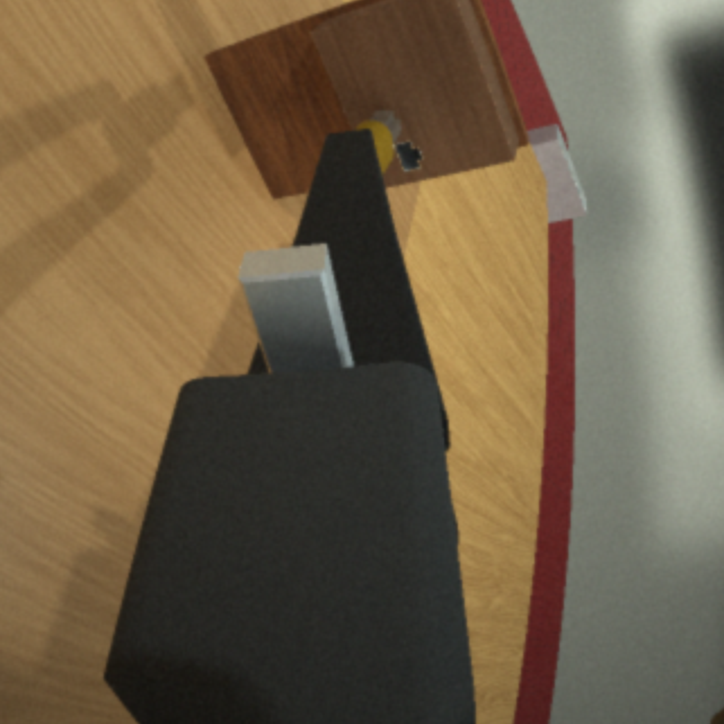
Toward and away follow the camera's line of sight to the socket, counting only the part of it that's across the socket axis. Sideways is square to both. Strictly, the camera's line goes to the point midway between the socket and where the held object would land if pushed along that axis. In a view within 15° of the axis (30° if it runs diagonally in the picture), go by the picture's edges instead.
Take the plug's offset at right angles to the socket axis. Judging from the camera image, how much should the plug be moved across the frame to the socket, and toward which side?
13 mm toward the right
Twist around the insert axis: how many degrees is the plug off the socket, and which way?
14.5°, clockwise
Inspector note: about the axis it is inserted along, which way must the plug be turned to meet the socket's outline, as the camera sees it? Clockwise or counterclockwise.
counterclockwise
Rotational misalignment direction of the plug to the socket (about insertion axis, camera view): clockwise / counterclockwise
clockwise
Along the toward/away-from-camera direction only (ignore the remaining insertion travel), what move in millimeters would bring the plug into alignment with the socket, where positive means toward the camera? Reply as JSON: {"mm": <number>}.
{"mm": -11}
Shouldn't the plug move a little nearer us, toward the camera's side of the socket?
No
